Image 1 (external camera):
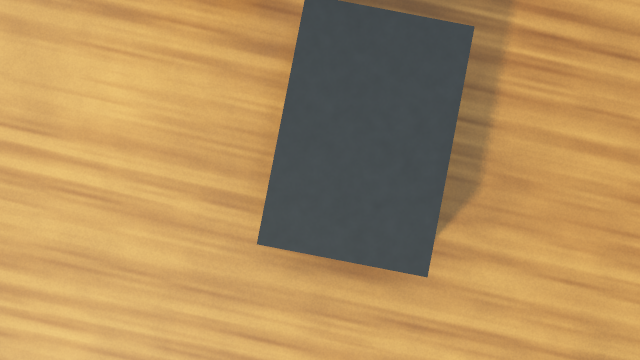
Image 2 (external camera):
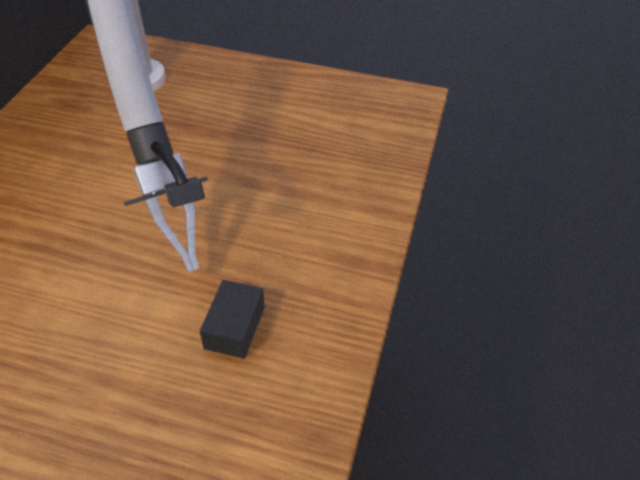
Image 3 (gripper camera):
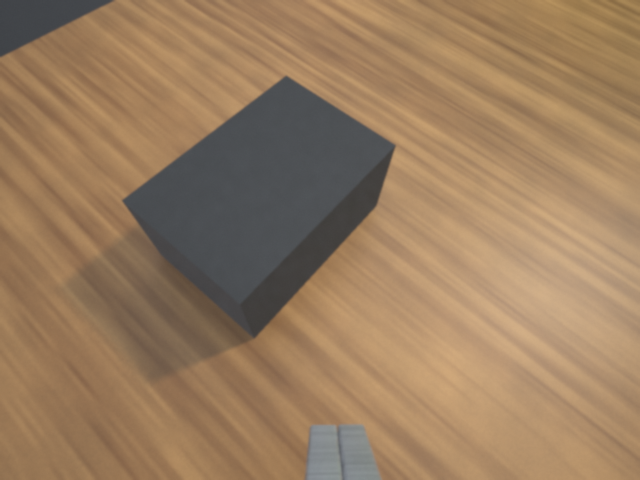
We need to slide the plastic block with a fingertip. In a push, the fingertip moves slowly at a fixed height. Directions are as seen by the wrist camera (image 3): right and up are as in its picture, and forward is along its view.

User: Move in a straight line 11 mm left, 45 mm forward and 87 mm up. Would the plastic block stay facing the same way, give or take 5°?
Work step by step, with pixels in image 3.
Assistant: The push goes from (336, 445) to (303, 158).
In image 3, it goes mostly up.
The center of mass is at (270, 203). Projected to the push's height, it's at (268, 182).
The push's line passes right of the center of mass.
Pushing up, right of the center of mass, turns it counterclockwise.
Answer: No.
